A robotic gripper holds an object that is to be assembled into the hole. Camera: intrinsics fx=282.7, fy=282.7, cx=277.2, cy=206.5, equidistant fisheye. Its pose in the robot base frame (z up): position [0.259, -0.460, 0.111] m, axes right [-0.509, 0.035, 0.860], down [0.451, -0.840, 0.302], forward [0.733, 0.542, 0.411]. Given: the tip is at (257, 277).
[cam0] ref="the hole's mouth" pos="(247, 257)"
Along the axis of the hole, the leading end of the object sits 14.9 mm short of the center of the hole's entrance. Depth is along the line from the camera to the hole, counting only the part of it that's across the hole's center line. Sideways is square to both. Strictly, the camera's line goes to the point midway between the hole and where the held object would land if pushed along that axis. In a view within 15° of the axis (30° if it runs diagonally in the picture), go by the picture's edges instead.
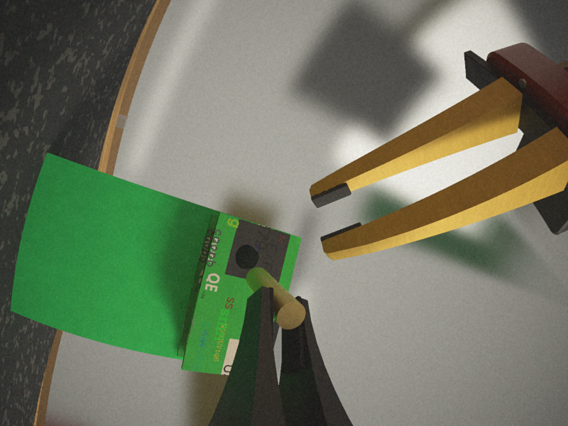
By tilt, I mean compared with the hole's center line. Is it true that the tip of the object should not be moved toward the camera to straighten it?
No

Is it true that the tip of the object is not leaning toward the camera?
Yes

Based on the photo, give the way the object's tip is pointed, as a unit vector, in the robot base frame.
[0.82, 0.57, 0.05]

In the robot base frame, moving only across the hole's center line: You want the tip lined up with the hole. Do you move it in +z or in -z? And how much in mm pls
-z, 1.8 mm

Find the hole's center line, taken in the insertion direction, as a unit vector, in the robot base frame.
[0.91, 0.41, 0.00]

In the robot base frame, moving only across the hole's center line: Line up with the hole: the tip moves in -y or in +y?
+y
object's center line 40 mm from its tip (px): (289, 313)
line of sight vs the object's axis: 26 degrees
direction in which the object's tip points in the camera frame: [-0.35, -0.09, 0.93]
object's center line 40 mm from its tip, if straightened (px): (300, 295)
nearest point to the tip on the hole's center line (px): (258, 260)
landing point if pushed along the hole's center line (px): (246, 273)
